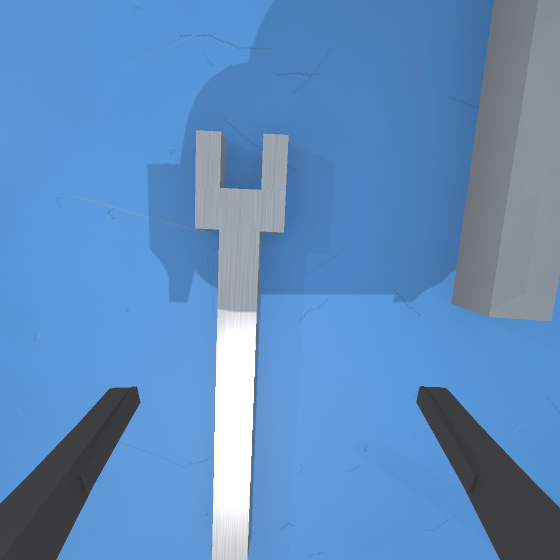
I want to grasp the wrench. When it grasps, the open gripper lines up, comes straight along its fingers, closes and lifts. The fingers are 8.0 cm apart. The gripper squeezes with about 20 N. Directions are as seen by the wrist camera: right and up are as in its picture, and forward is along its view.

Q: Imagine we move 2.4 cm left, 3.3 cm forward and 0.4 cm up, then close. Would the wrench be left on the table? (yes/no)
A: no

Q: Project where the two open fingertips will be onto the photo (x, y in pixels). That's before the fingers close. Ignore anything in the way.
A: (117, 352) and (318, 352)

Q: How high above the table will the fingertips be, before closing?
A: 0.4 cm

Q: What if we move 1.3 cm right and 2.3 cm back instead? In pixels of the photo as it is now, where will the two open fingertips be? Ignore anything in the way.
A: (150, 434) and (527, 434)

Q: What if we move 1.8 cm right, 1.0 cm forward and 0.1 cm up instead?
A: (208, 377) and (457, 377)
